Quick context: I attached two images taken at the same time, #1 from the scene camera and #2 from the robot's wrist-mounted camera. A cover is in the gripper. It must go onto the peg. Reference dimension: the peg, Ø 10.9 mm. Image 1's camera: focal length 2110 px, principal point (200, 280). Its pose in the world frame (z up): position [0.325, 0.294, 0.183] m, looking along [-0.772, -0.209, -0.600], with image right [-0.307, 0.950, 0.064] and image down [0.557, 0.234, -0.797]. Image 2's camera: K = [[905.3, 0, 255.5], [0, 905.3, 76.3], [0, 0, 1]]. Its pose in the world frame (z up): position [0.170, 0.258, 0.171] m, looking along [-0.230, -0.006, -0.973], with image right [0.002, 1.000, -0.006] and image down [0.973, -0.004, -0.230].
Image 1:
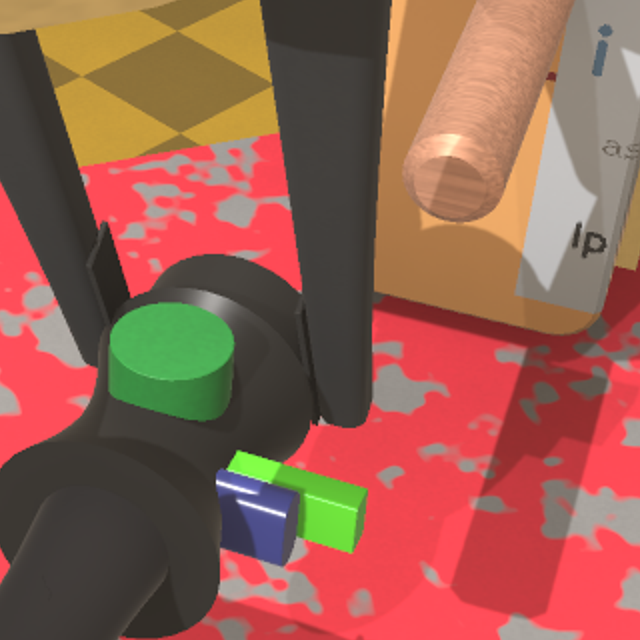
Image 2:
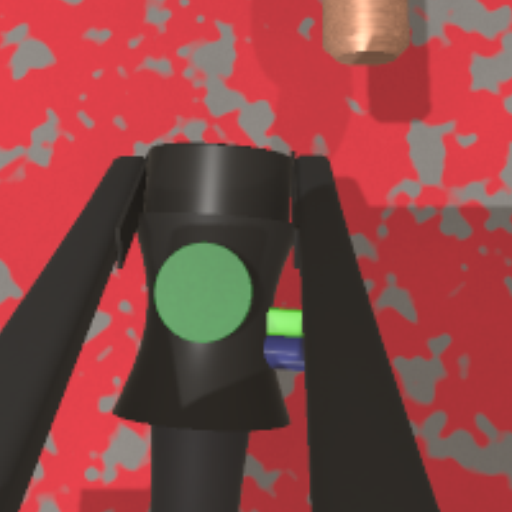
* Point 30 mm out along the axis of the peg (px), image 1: (380, 355)

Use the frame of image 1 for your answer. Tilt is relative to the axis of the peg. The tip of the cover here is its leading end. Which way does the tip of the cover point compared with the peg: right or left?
Right

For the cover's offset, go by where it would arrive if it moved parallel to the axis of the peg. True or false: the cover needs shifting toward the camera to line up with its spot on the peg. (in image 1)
True

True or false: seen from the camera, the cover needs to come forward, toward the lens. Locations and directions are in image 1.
True
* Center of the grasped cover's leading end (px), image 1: (236, 333)
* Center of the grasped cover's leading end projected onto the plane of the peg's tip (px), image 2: (221, 90)

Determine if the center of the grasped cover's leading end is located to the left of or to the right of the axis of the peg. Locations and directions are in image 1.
Left

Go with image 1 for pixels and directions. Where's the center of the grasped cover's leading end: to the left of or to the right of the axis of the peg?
Left
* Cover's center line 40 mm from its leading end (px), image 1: (83, 573)
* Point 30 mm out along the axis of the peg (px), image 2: (374, 304)
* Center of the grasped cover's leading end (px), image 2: (221, 154)
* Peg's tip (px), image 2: (366, 58)
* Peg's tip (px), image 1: (449, 187)
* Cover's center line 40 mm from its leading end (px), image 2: (199, 451)

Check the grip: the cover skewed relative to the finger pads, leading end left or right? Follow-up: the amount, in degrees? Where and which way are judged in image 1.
Right, 4 degrees
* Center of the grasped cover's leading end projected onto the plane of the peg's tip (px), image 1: (260, 284)

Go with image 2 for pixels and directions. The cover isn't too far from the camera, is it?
Yes, it is.

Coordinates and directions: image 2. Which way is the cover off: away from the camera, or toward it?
away
